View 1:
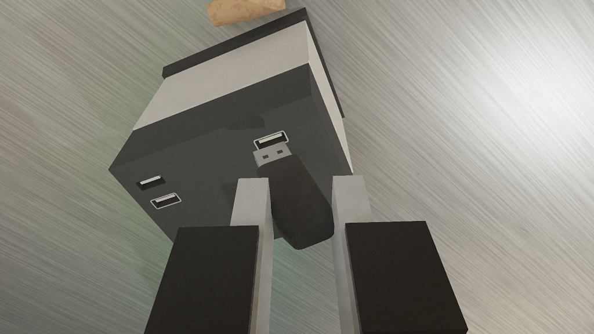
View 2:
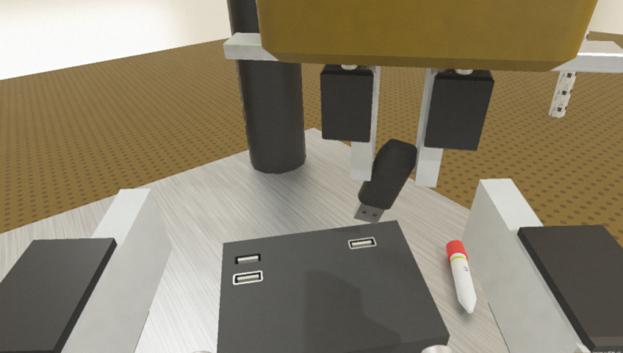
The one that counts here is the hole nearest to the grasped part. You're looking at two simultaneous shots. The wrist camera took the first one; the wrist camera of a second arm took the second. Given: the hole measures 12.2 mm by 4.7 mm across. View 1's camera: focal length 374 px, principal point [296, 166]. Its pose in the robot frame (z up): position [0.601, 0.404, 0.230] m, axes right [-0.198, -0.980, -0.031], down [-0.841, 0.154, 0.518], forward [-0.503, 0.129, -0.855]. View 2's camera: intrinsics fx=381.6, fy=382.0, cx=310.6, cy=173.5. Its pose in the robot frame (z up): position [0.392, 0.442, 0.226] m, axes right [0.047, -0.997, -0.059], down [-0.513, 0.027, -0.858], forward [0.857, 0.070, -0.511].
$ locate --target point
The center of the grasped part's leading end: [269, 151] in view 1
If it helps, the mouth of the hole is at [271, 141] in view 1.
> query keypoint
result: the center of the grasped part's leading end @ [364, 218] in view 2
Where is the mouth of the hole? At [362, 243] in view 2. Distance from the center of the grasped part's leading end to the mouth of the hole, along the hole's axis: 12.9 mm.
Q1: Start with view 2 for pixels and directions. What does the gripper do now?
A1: Swing the grasped part's back end 18° left, pivoting on its leading end. Twist it 11° counterclockwise, as seen from its back end. Move the grasped part 0.7 mm left and 4.1 mm towards the camera. Then guide it straight in.
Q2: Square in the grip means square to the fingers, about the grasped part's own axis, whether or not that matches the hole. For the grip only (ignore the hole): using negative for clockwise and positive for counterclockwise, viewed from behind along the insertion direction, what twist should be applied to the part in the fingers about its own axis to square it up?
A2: -9°
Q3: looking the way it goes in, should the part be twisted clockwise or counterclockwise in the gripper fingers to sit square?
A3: clockwise
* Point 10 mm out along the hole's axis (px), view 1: [269, 155]
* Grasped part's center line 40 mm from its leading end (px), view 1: [307, 224]
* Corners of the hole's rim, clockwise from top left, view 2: [349, 241], [372, 238], [375, 244], [351, 248]
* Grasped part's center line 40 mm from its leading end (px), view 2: [398, 154]
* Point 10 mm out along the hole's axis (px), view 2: [362, 228]
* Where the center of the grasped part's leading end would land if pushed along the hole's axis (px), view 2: [363, 237]
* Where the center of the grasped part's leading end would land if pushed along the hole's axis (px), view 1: [271, 132]
